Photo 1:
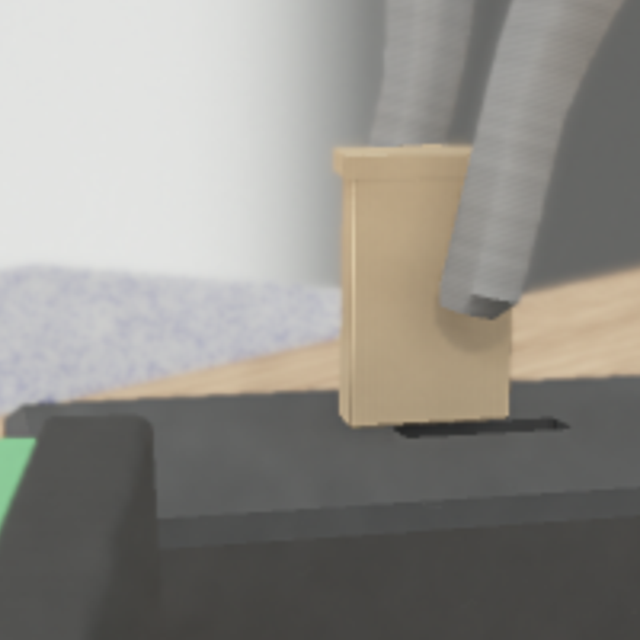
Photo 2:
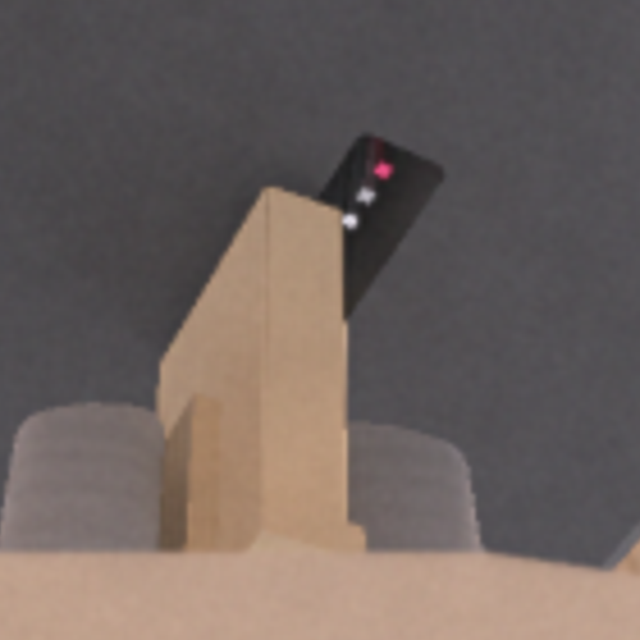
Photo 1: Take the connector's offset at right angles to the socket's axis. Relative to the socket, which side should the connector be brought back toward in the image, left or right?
Right
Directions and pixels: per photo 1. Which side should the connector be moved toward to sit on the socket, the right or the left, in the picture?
right
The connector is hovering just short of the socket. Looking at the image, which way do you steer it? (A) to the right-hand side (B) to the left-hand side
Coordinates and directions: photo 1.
A
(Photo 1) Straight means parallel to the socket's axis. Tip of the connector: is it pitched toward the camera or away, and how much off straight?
Away, 6°
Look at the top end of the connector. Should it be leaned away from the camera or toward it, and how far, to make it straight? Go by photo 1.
Away from the camera, 6 degrees
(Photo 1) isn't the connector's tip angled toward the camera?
no
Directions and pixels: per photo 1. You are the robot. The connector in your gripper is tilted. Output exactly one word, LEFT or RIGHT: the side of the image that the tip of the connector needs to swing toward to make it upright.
RIGHT
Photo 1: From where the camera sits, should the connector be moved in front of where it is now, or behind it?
in front
